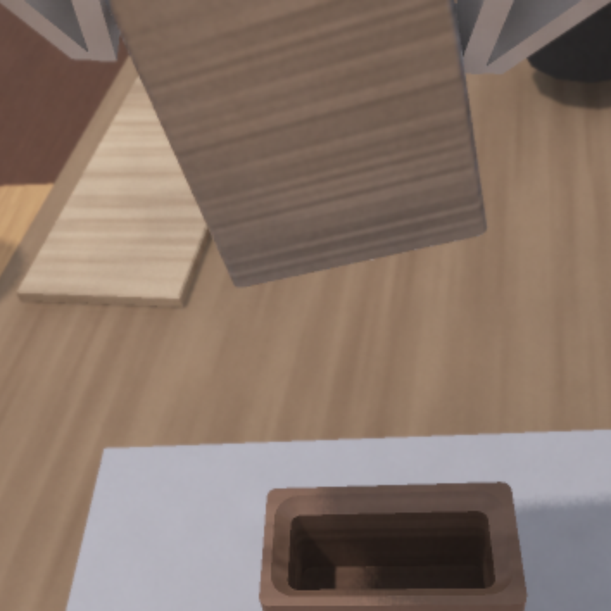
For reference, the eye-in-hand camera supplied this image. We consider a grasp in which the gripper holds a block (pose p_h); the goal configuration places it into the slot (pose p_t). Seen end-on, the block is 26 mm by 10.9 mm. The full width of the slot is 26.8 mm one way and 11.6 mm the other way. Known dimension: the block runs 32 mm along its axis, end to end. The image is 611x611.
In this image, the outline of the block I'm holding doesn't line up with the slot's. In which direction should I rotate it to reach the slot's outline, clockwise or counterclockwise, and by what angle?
Clockwise, 2°.
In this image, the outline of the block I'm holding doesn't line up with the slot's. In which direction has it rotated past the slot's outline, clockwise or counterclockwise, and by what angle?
Counterclockwise, 2°.
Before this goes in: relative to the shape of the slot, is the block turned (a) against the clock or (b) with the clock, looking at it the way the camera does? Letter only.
a
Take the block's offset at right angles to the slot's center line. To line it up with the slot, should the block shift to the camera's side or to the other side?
the camera's side
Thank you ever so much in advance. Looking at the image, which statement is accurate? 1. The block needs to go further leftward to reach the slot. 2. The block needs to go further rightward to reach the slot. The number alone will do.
2
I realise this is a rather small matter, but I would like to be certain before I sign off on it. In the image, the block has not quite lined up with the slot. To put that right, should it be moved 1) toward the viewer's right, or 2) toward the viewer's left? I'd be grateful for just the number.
1
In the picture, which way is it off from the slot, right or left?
left
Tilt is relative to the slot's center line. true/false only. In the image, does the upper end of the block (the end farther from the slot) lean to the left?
true
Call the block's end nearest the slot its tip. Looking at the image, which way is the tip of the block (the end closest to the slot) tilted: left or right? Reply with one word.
right
